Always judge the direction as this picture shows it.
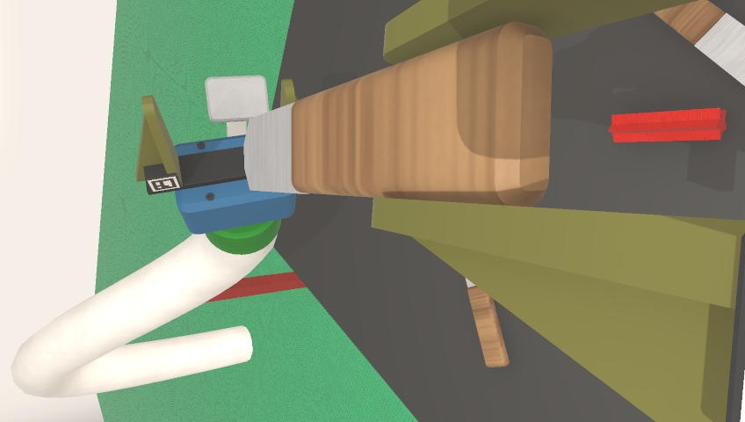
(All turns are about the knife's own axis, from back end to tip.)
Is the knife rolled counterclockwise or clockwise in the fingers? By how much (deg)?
counterclockwise, 4.2 degrees
